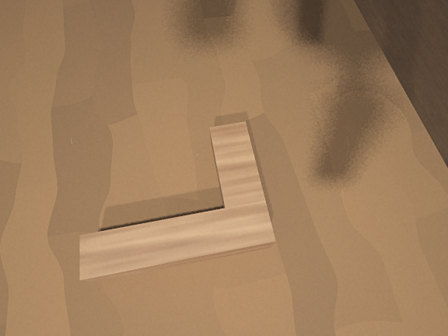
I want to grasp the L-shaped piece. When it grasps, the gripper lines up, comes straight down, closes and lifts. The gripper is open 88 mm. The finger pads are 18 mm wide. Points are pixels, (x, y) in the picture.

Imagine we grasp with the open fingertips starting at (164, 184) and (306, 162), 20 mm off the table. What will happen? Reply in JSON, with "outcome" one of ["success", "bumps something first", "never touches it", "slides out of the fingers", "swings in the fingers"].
{"outcome": "success"}
